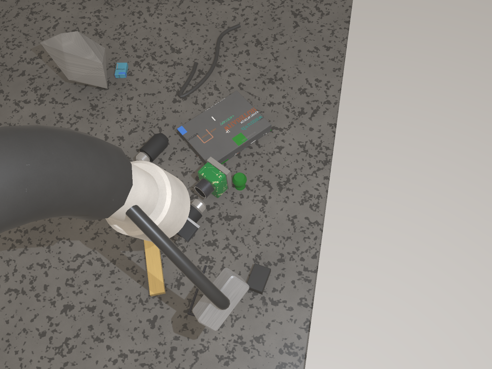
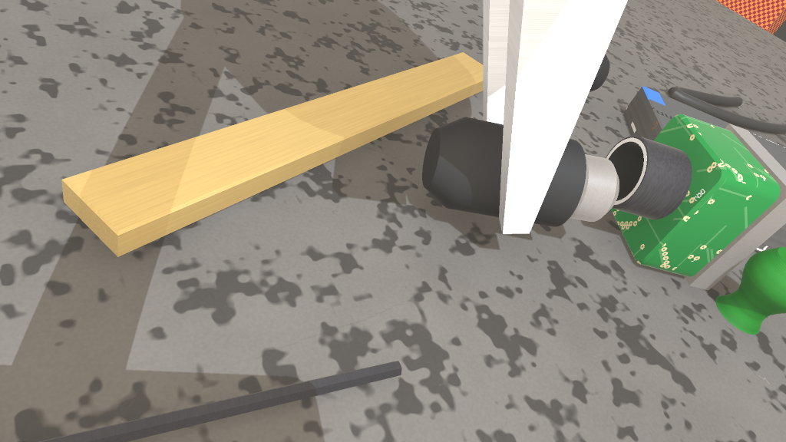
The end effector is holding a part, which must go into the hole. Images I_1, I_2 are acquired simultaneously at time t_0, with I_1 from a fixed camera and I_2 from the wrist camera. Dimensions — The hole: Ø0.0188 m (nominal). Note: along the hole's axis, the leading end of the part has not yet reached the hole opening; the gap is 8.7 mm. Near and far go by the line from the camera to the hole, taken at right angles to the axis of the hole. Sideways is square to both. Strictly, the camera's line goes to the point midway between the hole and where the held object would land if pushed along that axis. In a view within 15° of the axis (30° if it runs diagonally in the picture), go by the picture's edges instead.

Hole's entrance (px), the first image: [200, 192]
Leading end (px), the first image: [202, 202]
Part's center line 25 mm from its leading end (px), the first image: [189, 216]
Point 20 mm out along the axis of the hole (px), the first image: [189, 202]
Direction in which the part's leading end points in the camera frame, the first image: [0.63, -0.73, 0.27]
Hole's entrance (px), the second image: [621, 171]
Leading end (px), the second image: [605, 191]
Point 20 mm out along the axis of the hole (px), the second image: [564, 153]
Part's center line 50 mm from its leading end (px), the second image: [439, 159]
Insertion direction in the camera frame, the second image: [0.94, 0.24, 0.23]
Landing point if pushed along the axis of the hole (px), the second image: [630, 199]
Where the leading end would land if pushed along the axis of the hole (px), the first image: [206, 197]
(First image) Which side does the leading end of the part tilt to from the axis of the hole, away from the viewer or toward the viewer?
Toward
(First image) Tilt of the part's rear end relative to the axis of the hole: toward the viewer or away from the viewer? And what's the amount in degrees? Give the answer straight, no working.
Away, 4°
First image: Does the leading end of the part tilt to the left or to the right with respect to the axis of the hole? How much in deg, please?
Left, 3°
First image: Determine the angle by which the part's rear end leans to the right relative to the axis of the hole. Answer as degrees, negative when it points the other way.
+3
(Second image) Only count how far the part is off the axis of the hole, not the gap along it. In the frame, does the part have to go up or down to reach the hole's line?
It has to go up in the frame.
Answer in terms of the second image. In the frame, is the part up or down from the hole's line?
It's down from the line in the frame.
